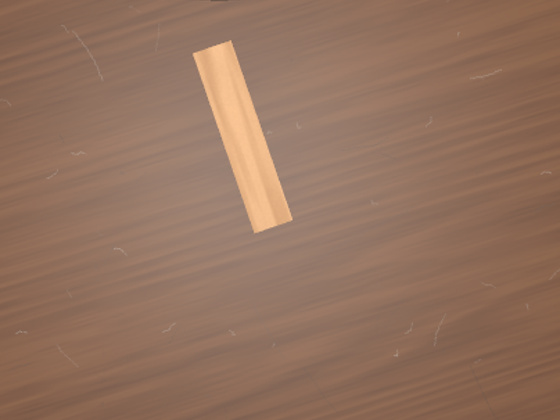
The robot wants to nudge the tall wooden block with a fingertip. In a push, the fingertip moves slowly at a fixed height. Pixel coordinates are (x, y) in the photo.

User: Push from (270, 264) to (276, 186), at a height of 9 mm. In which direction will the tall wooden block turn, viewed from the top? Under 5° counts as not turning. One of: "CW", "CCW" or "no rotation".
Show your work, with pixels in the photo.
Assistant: In the photo, it goes mostly up.
The center of mass is at (243, 142).
The push's line passes right of the center of mass.
Pushing up, right of the center of mass, turns it counterclockwise.
Answer: CCW
